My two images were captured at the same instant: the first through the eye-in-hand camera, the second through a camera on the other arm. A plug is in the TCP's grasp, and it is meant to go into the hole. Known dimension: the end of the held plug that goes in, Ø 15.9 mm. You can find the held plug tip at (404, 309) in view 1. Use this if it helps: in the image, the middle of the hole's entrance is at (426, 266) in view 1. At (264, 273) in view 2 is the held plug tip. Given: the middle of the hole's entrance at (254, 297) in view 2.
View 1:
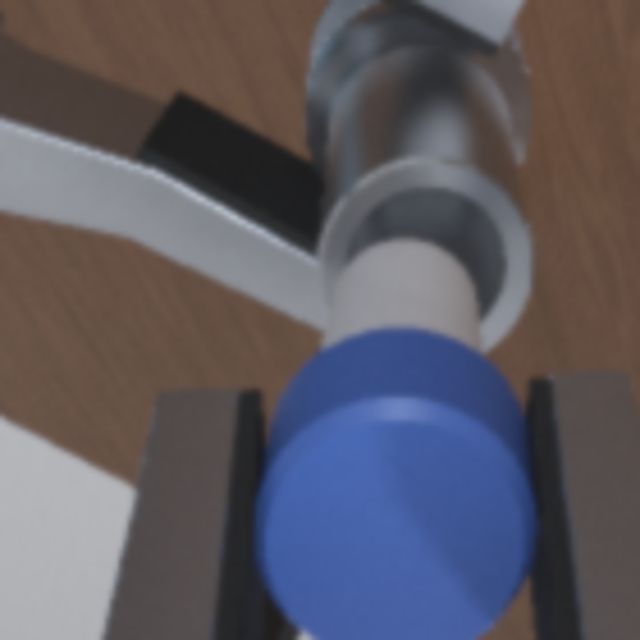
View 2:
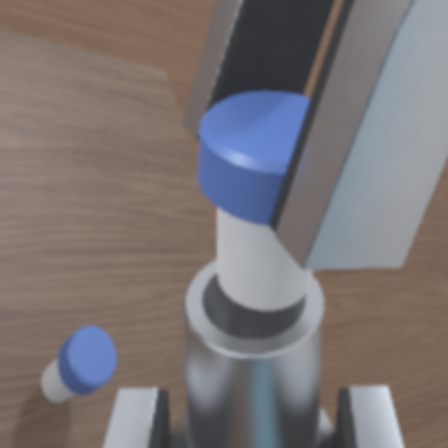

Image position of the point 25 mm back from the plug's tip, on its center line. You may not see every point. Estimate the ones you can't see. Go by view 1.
(395, 533)
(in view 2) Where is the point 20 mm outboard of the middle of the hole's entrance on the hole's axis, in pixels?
(254, 186)
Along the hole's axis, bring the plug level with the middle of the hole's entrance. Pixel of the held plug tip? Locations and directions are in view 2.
(263, 306)
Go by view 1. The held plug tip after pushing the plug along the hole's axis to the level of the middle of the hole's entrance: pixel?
(403, 272)
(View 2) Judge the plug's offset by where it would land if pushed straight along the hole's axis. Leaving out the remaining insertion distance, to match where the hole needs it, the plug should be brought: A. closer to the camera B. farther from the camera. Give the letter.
B
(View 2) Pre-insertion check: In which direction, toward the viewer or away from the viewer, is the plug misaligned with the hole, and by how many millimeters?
Toward the viewer, 1.9 mm
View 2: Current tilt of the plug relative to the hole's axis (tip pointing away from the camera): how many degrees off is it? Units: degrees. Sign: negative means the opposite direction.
0.6
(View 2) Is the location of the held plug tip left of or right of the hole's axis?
right
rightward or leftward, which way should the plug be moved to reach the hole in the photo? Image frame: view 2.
leftward
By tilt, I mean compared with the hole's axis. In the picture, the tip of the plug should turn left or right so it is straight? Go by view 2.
right
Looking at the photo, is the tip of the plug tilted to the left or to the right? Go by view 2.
To the left.
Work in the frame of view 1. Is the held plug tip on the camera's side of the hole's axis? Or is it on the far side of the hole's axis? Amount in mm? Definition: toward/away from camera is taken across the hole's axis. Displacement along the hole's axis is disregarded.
far side, 0.4 mm
